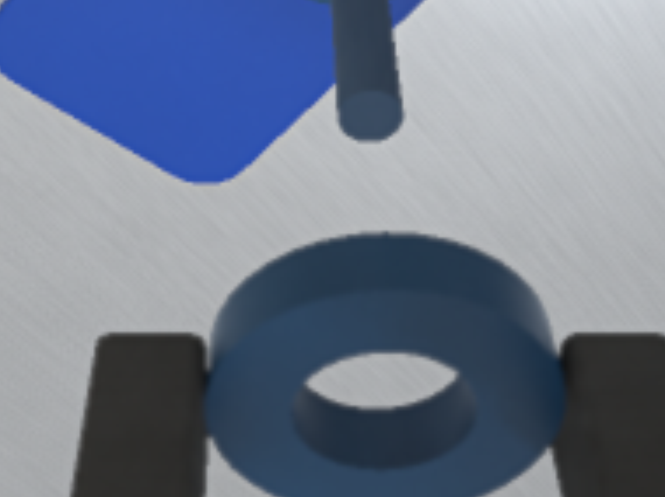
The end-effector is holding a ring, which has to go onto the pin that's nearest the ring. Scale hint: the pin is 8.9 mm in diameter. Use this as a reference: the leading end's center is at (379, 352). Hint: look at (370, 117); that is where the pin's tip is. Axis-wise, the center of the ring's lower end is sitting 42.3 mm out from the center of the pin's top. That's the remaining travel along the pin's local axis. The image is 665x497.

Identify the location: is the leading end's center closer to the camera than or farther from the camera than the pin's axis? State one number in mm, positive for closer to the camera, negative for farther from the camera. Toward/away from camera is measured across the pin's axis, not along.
3.5
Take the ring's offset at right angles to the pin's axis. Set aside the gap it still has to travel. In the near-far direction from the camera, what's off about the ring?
It's too near the camera.
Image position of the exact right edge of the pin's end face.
(403, 114)
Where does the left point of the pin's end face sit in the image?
(337, 119)
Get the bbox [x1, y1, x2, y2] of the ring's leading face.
[209, 229, 550, 455]
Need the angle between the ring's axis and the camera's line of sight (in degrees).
51
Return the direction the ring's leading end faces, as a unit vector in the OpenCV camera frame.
[0.01, -0.58, 0.81]
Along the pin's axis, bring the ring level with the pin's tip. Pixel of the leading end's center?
(358, 97)
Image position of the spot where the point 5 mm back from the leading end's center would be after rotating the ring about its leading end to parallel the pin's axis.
(382, 392)
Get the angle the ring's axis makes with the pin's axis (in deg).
0
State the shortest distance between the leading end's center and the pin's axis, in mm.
3.8
